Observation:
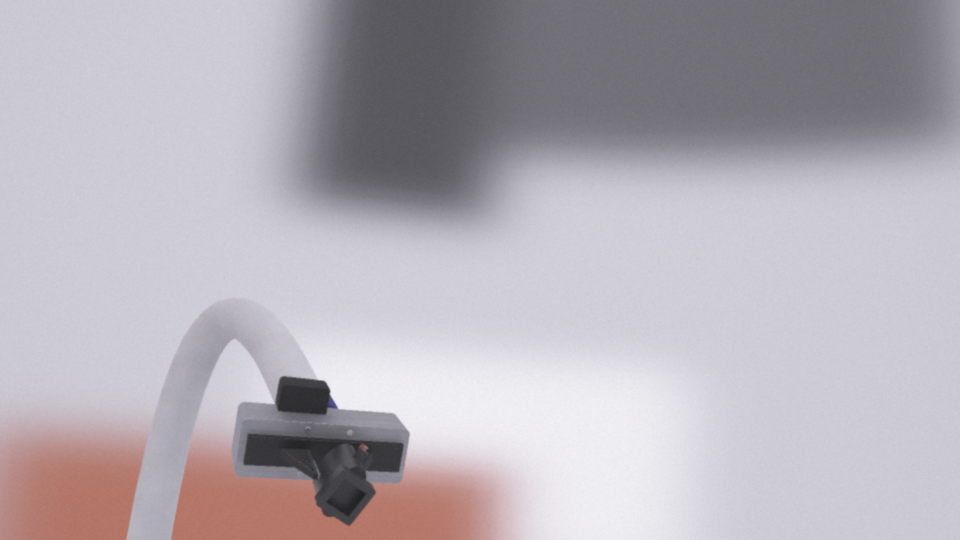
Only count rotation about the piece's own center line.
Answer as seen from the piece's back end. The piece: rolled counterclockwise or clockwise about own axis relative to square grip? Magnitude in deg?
counterclockwise, 30 degrees

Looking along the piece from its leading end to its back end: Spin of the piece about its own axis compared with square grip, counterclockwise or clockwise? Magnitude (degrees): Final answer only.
clockwise, 30 degrees

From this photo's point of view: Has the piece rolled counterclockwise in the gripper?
no
